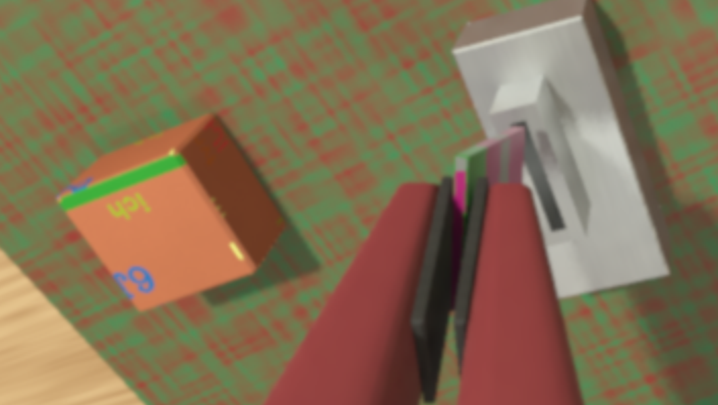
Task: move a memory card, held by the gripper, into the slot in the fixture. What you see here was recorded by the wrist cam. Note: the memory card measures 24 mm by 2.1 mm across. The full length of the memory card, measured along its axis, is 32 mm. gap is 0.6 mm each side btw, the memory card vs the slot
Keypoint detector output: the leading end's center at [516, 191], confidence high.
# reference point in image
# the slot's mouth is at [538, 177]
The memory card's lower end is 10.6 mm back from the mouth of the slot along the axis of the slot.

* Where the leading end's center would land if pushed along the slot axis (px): [524, 162]

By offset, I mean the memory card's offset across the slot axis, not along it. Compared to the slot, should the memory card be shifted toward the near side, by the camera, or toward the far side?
Toward the far side, 2.4 mm.

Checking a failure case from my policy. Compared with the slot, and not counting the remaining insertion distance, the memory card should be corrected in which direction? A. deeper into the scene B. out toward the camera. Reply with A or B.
A
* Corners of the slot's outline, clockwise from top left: [509, 124], [525, 120], [566, 228], [551, 232]
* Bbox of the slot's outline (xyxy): [509, 120, 566, 232]

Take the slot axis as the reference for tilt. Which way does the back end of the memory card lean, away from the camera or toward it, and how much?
Toward the camera, 17.2 degrees.

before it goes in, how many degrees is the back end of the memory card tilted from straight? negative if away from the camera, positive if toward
+17.2°

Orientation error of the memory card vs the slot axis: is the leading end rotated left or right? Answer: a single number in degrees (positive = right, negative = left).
11.9

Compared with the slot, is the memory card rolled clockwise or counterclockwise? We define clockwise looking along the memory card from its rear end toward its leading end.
Clockwise

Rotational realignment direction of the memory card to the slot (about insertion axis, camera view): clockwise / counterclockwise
counterclockwise
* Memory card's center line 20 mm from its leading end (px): [482, 216]
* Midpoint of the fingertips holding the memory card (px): [469, 215]
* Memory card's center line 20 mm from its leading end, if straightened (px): [498, 256]
